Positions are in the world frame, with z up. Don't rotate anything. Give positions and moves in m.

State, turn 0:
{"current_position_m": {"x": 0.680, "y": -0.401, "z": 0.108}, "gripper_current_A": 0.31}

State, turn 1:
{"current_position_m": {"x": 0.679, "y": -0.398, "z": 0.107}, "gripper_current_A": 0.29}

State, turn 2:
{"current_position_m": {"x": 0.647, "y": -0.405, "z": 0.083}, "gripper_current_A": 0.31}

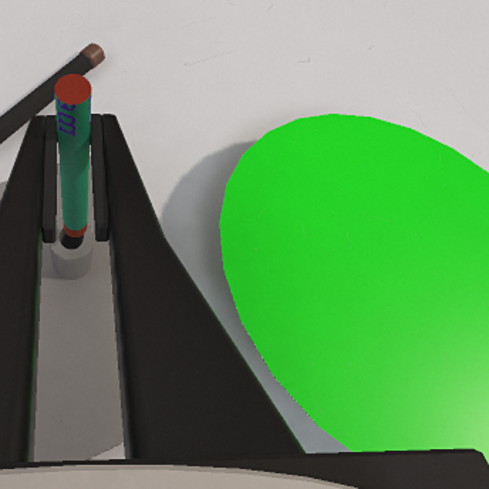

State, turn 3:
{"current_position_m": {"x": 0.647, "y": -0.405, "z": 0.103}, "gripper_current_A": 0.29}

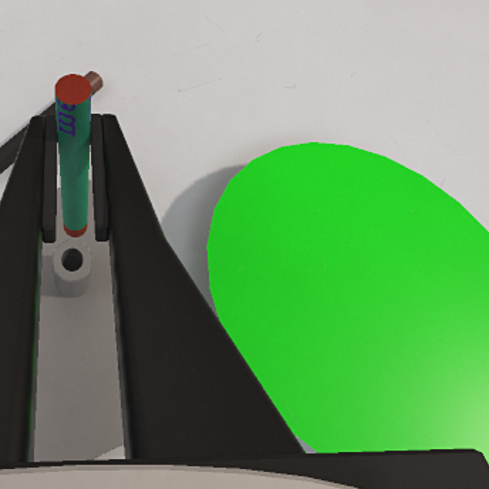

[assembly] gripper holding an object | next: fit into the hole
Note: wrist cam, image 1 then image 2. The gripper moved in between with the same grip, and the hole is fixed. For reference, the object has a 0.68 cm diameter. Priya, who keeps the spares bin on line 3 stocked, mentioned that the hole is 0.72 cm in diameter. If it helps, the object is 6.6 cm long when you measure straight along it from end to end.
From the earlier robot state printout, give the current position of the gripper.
{"x": 0.647, "y": -0.405, "z": 0.103}
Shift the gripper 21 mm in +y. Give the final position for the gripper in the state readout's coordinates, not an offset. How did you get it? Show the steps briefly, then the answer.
Now at {"x": 0.647, "y": -0.405, "z": 0.103}
Move by {"x": 0.000, "y": 0.021, "z": 0.000}
x: 0.647 + 0.000 = 0.647
y: -0.405 + 0.021 = -0.384
z: 0.103 + 0.000 = 0.103
=> {"x": 0.647, "y": -0.384, "z": 0.103}
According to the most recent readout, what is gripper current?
0.29 A
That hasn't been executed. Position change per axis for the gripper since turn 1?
{"x": -0.032, "y": -0.007, "z": -0.004}
